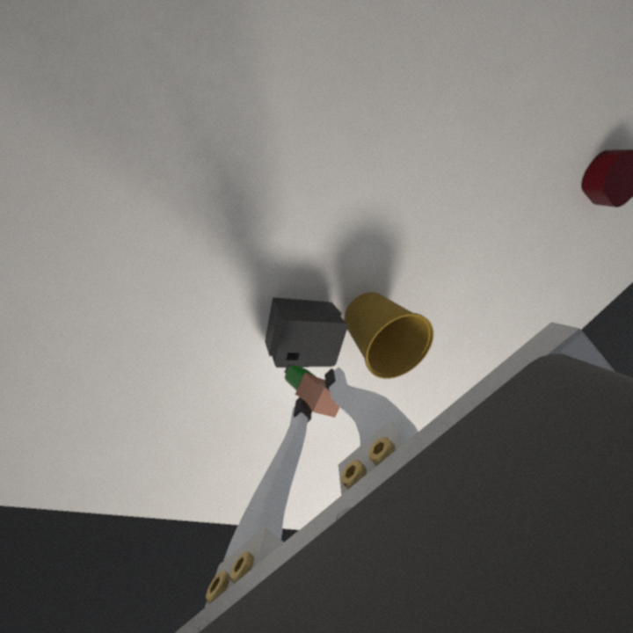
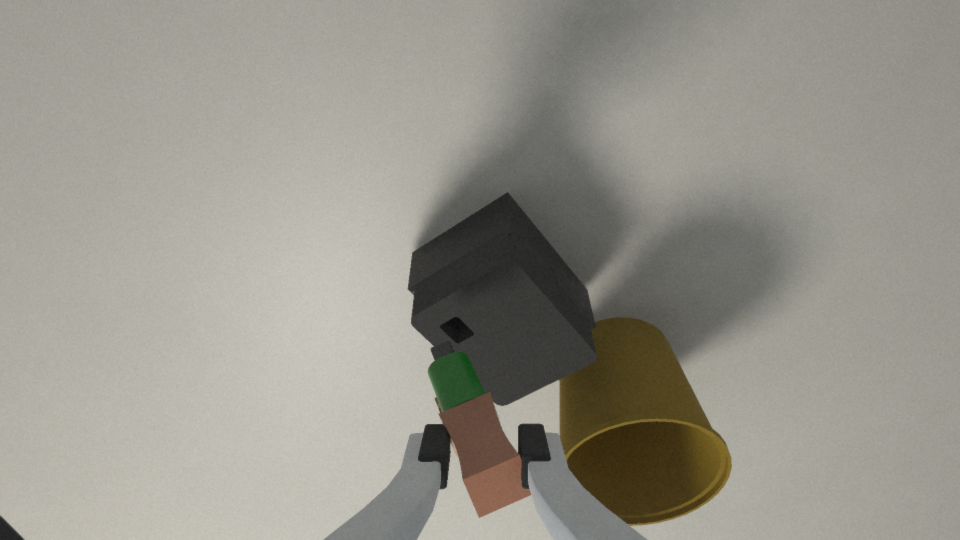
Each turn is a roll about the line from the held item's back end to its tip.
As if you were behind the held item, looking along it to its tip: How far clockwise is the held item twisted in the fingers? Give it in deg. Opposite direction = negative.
-13
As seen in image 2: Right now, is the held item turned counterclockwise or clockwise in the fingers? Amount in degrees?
counterclockwise, 13 degrees
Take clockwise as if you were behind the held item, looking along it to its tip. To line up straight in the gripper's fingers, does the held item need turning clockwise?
yes
